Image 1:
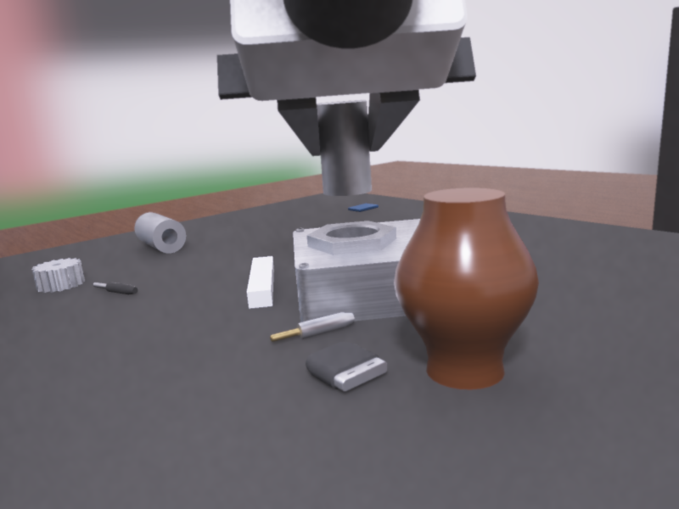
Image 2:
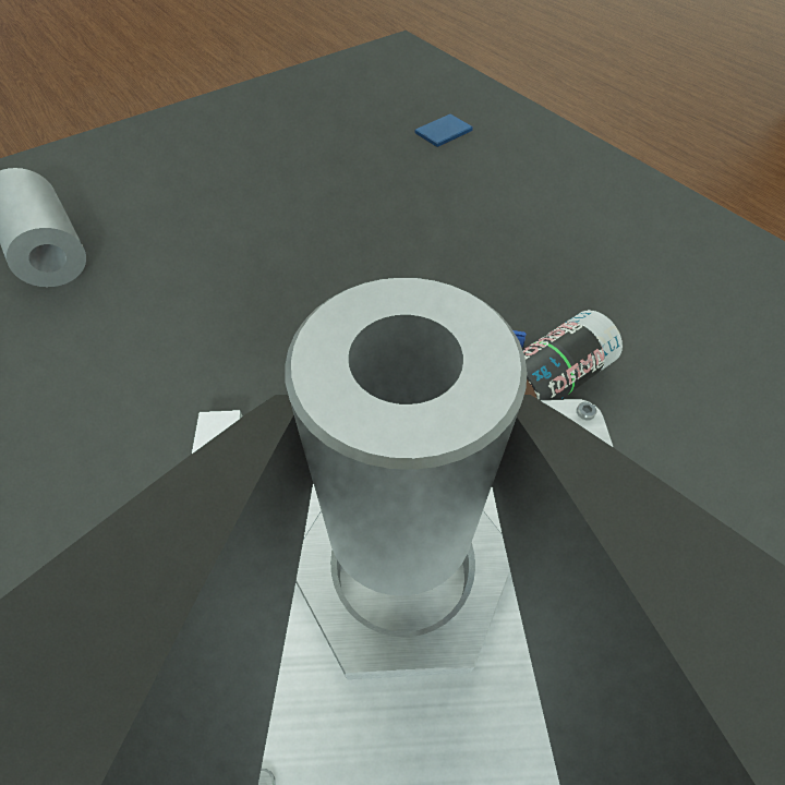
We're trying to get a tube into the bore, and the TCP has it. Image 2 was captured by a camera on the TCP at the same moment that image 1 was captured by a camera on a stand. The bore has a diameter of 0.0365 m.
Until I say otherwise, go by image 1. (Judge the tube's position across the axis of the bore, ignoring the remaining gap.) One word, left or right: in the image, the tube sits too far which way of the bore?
left
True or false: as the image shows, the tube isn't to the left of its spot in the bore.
False
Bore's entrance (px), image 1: [351, 230]
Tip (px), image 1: [347, 191]
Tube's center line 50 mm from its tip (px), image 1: [342, 116]
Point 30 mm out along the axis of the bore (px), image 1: [348, 188]
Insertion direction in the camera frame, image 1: [0.07, 0.96, 0.28]
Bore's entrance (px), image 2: [402, 558]
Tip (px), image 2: [400, 520]
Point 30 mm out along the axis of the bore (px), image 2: [405, 517]
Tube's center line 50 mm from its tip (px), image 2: [404, 397]
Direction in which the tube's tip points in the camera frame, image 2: [0.00, 0.58, 0.82]
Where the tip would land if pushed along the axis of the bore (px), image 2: [399, 558]
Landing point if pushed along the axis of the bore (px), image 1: [350, 230]
